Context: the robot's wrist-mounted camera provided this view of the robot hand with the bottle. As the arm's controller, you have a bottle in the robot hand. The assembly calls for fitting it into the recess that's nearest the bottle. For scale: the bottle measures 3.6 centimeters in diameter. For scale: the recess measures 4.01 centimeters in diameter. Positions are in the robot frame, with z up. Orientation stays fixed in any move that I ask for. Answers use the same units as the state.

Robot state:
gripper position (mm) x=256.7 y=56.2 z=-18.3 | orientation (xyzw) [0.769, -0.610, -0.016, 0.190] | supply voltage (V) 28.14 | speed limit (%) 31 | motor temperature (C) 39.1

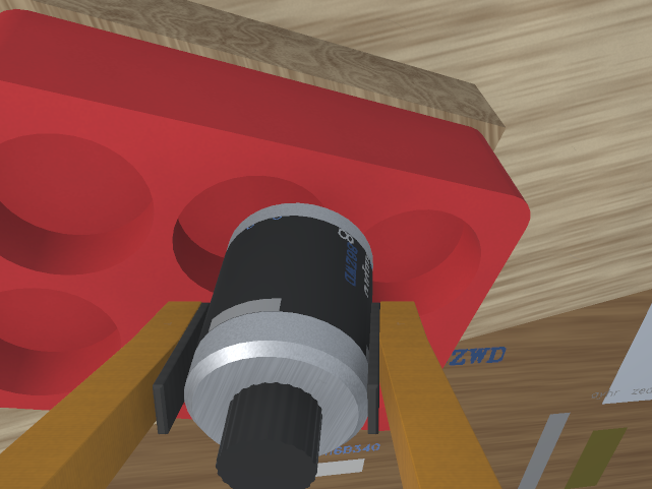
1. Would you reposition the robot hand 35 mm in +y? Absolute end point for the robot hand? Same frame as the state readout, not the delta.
x=256.7 y=91.2 z=-18.3

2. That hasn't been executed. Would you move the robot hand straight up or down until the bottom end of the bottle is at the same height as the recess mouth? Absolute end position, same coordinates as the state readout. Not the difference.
x=256.7 y=56.2 z=-25.3
